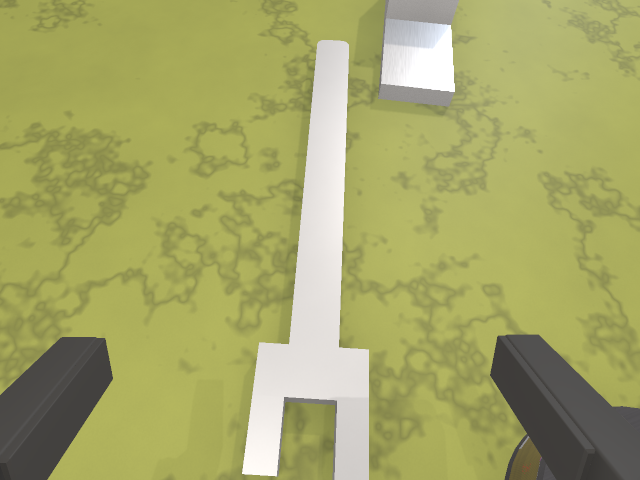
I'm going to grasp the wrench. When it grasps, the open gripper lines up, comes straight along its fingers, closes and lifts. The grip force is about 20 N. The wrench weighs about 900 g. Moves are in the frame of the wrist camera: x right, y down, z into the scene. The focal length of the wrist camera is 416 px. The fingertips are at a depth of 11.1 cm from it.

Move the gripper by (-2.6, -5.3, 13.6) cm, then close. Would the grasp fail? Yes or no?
No

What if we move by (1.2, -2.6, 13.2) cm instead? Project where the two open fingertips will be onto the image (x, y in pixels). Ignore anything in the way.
(244, 247) and (419, 248)

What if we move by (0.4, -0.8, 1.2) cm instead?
(145, 318) and (490, 316)

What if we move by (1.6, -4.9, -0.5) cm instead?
(164, 168) and (563, 172)
